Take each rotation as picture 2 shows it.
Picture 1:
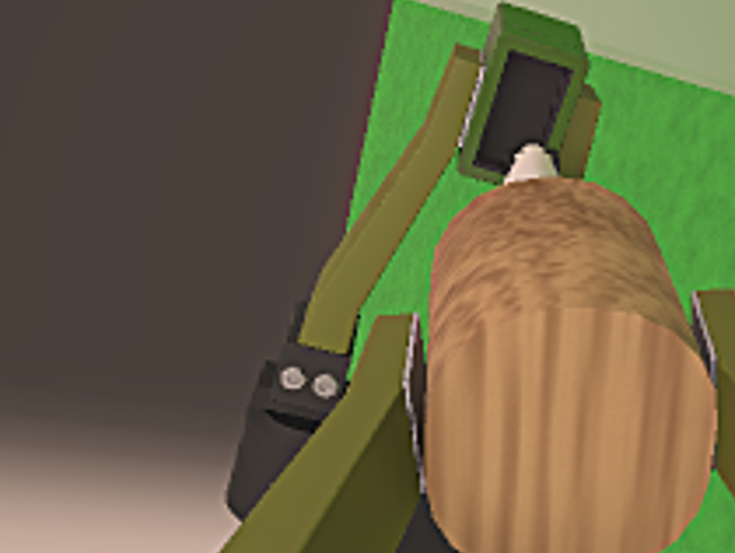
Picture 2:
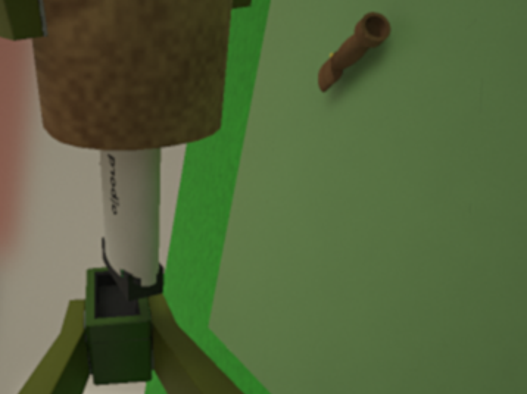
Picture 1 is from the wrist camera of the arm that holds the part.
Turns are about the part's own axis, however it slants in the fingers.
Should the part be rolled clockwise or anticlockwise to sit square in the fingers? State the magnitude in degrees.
6.6 degrees anticlockwise

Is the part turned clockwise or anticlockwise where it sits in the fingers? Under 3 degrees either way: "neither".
Clockwise

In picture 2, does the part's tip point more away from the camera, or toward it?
Away
